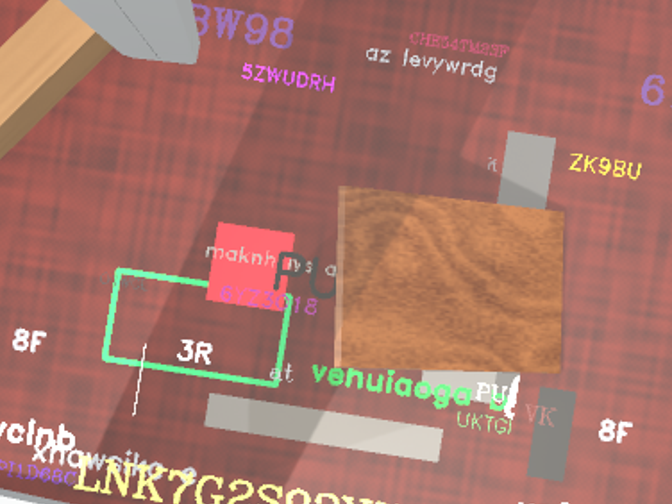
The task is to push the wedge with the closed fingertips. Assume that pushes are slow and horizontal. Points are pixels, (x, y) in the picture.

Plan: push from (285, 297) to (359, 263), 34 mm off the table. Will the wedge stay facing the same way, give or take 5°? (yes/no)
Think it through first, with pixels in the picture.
In the picture, it goes mostly right.
The center of mass is at (426, 286). Projected to the push's height, it's at (420, 280).
The push's line passes above the center of mass.
Pushing right, above the center of mass, turns it clockwise.
Answer: no
